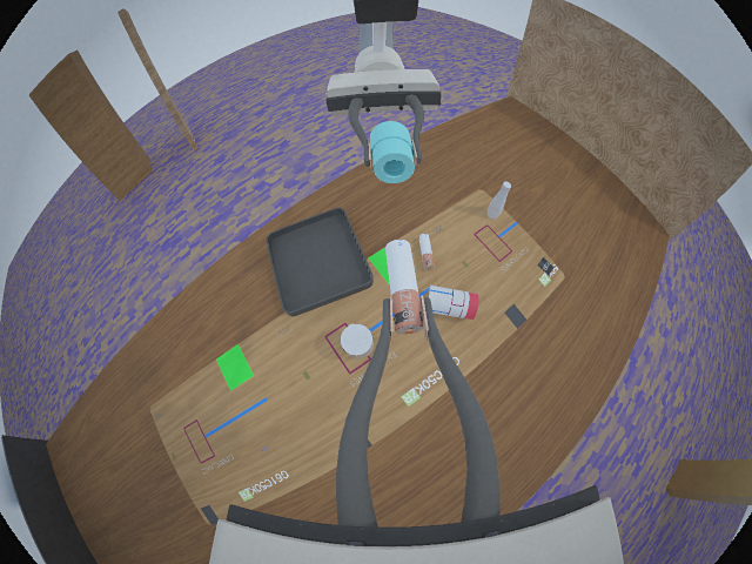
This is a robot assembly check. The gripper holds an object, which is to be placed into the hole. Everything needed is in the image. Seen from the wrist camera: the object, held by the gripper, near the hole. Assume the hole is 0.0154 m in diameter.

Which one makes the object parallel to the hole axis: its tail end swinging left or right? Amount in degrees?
2 degrees left

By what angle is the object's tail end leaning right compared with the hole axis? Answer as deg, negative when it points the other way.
+2

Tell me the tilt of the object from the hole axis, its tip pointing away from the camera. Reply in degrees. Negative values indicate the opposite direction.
+1

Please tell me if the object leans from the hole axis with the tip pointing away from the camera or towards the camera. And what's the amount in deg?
1 degree away

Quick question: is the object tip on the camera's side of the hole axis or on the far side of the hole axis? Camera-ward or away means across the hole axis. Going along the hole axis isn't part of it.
far side

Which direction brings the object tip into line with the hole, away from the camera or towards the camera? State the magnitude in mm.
3.9 mm towards

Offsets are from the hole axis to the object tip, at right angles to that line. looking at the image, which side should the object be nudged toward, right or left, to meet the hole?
right

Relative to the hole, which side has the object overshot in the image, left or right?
Left
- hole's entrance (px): (394, 169)
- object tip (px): (397, 246)
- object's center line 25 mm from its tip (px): (403, 285)
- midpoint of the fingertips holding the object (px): (406, 301)
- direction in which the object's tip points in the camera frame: [-0.08, -0.88, 0.47]
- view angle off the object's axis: 55 degrees
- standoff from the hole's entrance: 63.3 mm
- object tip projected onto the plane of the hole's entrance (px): (389, 173)
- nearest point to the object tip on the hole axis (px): (403, 242)
